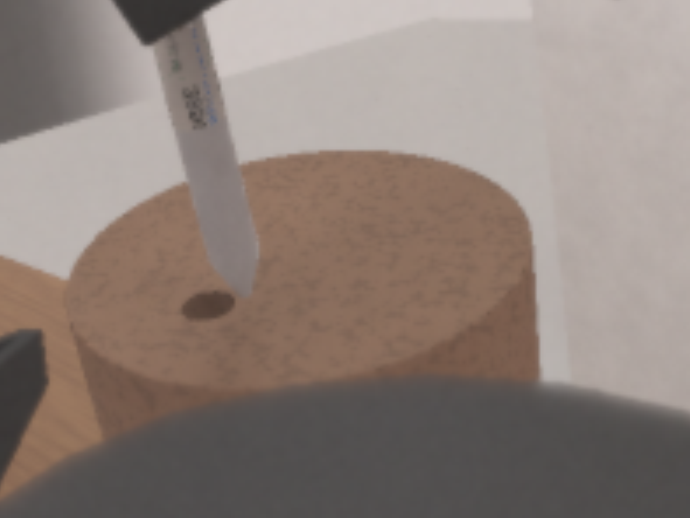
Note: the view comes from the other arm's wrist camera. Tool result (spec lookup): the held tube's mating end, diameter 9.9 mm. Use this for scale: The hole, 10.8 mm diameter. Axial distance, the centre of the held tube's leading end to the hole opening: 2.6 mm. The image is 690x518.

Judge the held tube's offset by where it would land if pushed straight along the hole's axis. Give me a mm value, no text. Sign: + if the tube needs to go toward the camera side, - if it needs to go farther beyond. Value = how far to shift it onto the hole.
-3
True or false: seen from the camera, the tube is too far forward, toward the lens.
True
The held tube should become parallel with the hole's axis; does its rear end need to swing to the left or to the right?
Right
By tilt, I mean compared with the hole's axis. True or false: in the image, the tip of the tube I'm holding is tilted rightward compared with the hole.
True
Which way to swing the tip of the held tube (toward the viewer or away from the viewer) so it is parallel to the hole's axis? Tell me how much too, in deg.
Away, 1.8°
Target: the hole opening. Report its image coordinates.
(208, 305)
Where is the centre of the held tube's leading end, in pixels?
(245, 295)
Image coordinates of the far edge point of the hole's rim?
(205, 292)
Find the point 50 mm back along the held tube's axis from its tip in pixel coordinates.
(182, 50)
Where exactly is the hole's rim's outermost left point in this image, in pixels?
(180, 311)
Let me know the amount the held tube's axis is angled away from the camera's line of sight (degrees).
61.7°
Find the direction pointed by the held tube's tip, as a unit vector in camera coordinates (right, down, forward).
[0.16, 0.90, 0.41]
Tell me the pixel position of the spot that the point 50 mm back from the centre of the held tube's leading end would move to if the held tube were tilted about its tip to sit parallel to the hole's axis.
(200, 49)
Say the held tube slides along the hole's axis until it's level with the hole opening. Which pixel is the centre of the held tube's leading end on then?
(247, 306)
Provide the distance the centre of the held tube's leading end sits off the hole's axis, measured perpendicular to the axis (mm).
8 mm
